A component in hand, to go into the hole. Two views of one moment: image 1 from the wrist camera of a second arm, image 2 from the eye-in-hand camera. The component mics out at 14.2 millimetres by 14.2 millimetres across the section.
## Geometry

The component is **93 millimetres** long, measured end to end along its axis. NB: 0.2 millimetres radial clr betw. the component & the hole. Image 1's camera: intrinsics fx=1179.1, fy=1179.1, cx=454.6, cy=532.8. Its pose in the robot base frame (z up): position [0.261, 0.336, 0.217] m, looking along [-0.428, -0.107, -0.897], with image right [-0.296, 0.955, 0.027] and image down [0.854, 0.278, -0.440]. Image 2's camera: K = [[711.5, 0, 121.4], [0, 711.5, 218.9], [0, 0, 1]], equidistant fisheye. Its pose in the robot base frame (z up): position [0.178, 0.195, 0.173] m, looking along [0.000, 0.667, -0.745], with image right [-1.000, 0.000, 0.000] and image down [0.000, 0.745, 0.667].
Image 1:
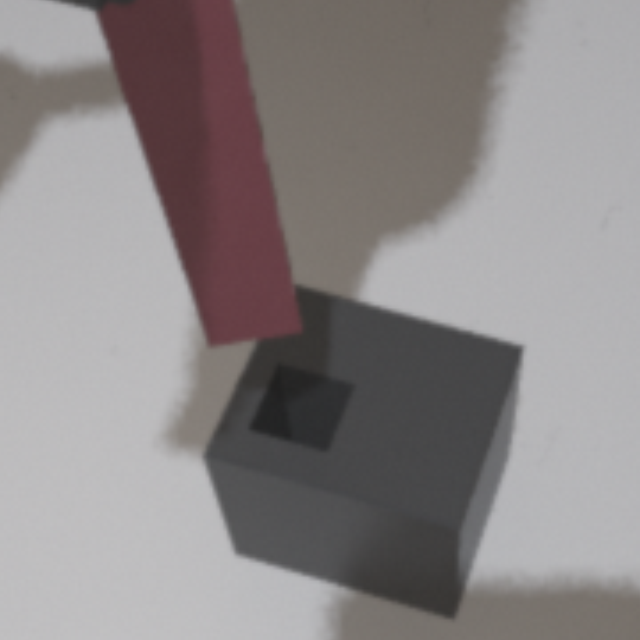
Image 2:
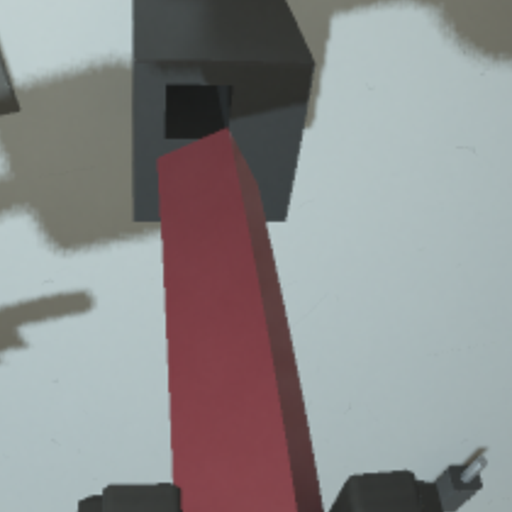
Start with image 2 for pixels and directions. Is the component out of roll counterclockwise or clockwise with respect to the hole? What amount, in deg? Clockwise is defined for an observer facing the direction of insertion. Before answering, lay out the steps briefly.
Across its tip, its midline runs from [174, 185] to [243, 156]
Matched to the hole, that would run from [170, 170] to [245, 171]
So it's rolled about 29° counterclockwise
=> Counterclockwise, 29 deg
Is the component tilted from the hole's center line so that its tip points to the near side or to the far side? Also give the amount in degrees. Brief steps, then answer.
If it were straight, the component would be seen about 38° from end-on
It's seen about 36° from end-on
Its rear end leans 38 - 36 = 2° to the near side, so its tip points to the far side
=> Far side, 2 deg
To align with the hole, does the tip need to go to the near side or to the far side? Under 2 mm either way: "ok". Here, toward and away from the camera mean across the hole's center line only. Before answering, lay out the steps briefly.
Image 2: tip at [208, 171], hole at [197, 112]
Image 1: tip at [250, 302], hole at [302, 406]
Let g be the gap along the axis, d the offset away from image 2's camera, and s the offset to the right in image 2
s ≈ 0.3 mm
In image 2 it looks 11.0 mm out along the axis: 0.55 g + 0.83 d = 11.0
In image 1 it looks 16.9 mm out along the axis: 0.54 g - 0.25 d + 0.8 s = 16.9
Solving: g = 28.3 mm, d = -5.5 mm
=> Far side
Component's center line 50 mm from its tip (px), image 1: [177, 35]
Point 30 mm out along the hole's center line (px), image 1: [284, 301]
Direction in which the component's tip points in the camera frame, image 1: [0.01, 0.44, 0.90]
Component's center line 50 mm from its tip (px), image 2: [238, 389]
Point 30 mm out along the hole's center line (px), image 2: [211, 199]
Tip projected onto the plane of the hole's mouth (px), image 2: [195, 91]
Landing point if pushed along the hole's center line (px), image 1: [270, 402]
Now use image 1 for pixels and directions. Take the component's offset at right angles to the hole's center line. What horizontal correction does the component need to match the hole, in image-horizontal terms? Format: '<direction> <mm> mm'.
right 5.2 mm
